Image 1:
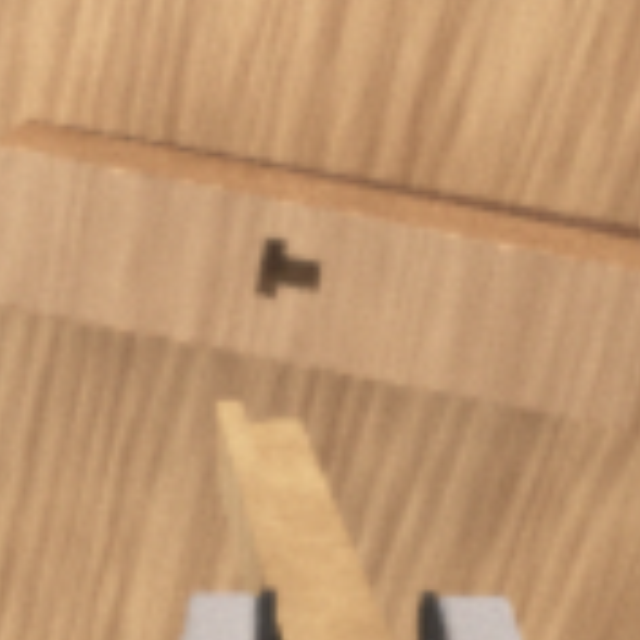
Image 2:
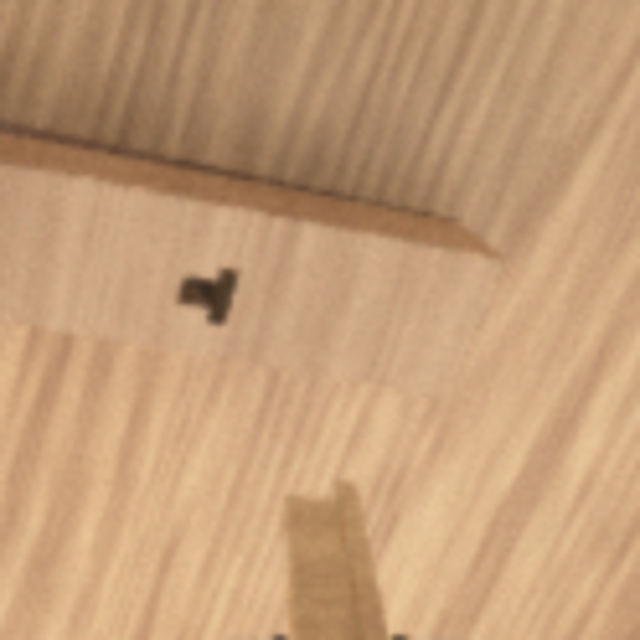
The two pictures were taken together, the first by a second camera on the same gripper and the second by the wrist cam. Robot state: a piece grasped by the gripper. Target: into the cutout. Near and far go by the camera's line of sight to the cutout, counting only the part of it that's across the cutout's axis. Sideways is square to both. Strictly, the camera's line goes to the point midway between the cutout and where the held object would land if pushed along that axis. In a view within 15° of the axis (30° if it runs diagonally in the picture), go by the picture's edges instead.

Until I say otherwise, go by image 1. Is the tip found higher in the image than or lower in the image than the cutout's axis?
Higher
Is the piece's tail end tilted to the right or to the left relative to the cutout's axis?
Right
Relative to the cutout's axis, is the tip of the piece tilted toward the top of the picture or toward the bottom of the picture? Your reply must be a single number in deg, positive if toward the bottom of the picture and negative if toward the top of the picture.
-1.5
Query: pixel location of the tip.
(258,438)
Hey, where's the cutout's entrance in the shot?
(289,272)
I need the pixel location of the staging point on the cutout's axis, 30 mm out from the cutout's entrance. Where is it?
(281,328)
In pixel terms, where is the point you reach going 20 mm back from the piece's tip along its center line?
(288,530)
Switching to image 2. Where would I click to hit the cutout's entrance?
(206,293)
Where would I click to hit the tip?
(316,510)
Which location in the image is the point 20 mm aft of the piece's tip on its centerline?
(327,586)
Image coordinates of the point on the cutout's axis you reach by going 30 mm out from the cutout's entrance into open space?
(240,354)
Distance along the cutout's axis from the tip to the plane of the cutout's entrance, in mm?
Can't tell exactly at this size: probably 63 to 85 mm. A closer look would help.
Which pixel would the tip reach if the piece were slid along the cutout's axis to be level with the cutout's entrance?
(207,311)
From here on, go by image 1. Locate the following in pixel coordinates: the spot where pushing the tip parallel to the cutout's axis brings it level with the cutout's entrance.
(286,253)
